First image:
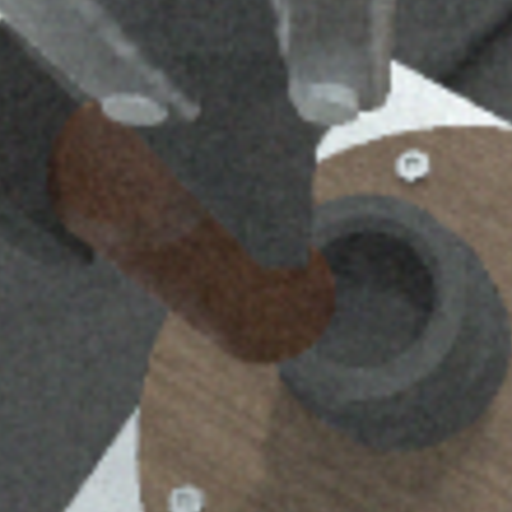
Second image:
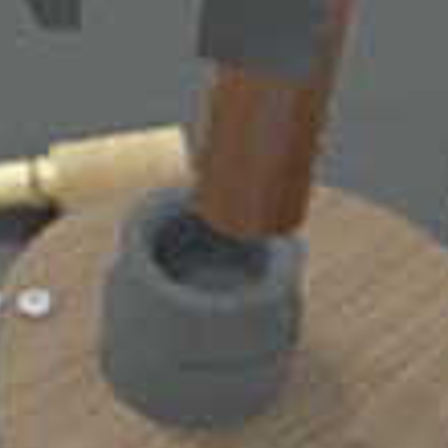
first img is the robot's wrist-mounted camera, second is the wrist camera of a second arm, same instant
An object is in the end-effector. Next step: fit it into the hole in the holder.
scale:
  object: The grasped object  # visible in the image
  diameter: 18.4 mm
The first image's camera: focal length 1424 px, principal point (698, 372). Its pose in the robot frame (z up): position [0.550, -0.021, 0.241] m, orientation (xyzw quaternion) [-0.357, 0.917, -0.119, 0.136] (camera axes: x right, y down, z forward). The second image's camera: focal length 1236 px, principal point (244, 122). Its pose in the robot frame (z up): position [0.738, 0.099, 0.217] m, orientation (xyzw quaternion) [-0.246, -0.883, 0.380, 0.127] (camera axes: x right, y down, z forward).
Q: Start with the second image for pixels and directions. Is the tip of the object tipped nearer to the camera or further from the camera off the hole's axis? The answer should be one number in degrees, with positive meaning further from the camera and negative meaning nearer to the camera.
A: -2
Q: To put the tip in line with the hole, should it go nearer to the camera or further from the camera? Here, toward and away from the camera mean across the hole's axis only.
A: Further
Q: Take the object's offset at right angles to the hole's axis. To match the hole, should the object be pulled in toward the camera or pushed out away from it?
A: Pushed out
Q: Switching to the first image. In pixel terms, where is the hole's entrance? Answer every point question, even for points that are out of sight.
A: (360, 295)
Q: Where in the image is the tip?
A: (271, 302)
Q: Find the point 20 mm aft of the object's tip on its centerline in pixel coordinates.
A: (223, 254)
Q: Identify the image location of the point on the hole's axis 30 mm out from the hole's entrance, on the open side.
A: (297, 224)
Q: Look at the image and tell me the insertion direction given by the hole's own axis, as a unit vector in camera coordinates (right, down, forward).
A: [0.03, 0.24, 0.97]
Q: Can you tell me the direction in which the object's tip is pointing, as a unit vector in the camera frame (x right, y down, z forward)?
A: [0.00, 0.24, 0.97]
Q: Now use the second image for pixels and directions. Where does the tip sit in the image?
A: (248, 211)
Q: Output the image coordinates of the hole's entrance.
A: (213, 243)
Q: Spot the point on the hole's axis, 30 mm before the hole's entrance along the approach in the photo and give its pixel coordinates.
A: (238, 102)
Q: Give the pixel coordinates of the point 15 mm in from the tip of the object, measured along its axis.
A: (264, 135)
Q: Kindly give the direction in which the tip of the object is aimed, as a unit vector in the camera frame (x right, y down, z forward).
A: [-0.15, 0.81, 0.56]
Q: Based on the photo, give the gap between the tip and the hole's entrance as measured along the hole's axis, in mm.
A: 15
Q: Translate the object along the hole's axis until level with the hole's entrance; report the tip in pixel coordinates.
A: (235, 281)
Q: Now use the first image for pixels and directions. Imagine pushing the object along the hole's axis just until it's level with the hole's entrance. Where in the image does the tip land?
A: (306, 333)
